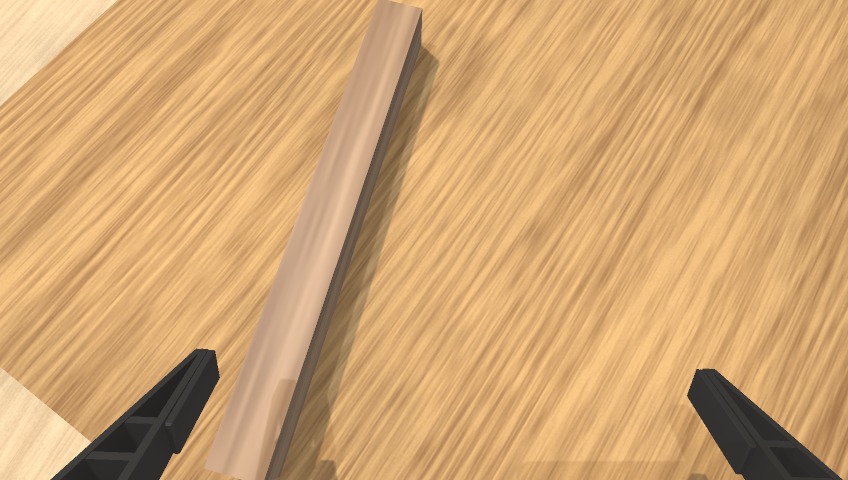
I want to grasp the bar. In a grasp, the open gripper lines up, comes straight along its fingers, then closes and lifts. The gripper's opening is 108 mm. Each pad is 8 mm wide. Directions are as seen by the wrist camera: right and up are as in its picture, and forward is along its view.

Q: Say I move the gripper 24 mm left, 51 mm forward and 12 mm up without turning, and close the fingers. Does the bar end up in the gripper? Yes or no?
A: Yes

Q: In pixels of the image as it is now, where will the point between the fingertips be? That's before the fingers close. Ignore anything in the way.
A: (373, 295)
